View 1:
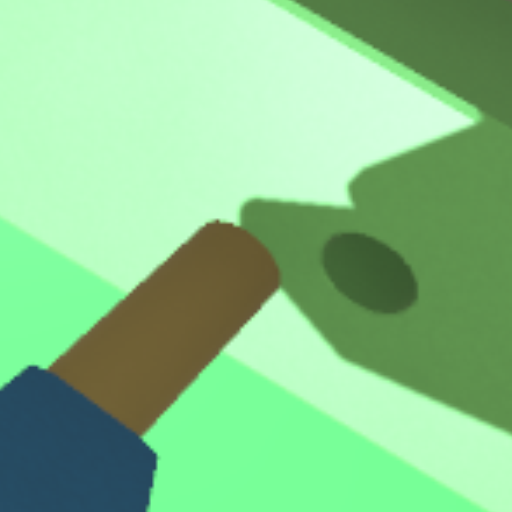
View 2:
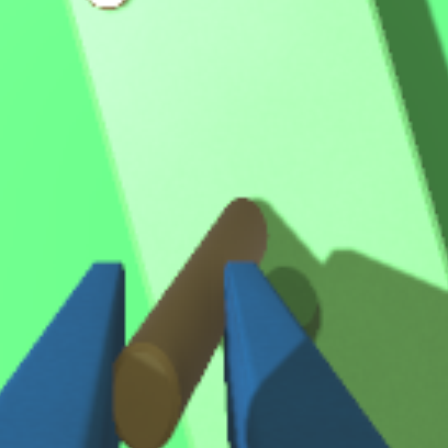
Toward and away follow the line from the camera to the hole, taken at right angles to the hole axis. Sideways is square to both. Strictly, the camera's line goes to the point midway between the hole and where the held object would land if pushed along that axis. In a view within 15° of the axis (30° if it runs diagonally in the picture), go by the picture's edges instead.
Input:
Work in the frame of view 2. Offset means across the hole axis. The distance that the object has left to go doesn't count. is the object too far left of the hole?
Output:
yes

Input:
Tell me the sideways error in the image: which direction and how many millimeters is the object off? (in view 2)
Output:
Left, 5 mm

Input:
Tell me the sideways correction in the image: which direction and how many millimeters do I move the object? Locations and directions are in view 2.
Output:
Right, 5 mm

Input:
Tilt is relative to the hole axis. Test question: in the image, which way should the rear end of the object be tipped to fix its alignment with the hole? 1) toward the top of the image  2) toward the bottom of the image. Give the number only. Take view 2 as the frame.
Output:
1

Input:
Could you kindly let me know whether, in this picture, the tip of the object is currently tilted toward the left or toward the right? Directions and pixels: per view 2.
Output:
The tip is tilted toward the right.

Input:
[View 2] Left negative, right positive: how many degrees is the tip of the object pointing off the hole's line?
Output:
6°

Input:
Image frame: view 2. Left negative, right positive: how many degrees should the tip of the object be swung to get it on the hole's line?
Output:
-6°

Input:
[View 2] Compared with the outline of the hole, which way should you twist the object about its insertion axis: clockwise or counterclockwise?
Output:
Twist it counterclockwise.

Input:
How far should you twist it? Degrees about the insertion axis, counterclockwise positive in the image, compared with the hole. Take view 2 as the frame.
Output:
+16

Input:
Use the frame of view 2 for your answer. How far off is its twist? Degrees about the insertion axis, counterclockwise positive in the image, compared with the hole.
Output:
-16

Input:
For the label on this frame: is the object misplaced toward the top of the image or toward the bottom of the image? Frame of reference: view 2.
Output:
Top

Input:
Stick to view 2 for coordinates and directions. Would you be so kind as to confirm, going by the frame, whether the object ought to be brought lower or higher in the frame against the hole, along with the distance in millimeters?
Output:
Lower, 9 mm

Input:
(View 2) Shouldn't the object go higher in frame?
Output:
No
